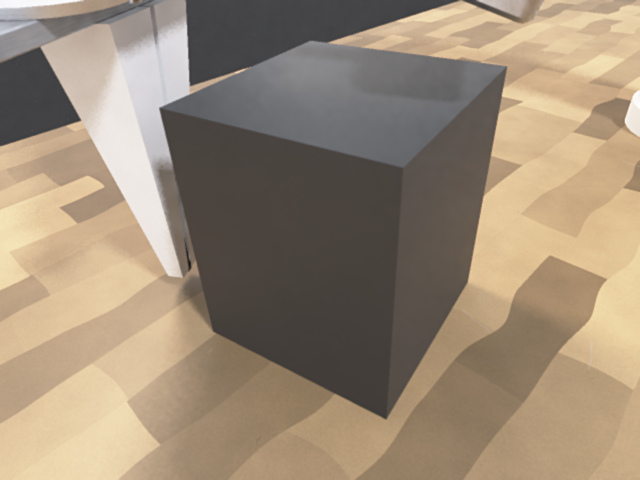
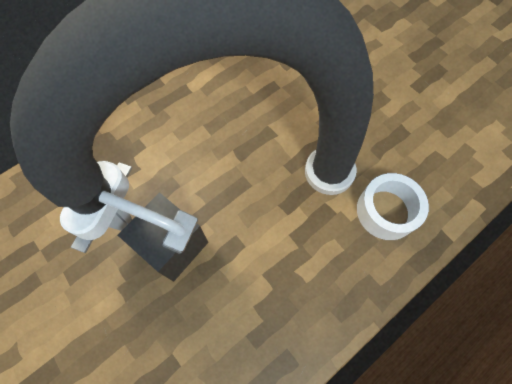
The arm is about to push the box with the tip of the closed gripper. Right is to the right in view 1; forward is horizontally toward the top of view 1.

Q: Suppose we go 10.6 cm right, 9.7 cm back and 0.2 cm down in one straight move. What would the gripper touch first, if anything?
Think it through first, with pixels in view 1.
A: Path of the gripper's tip: (183, 269) to (454, 461)
Height above the table: 0.8 cm to 0.7 cm
After 1.6 cm, a finger hits the box at (159, 107).
Answer: The box
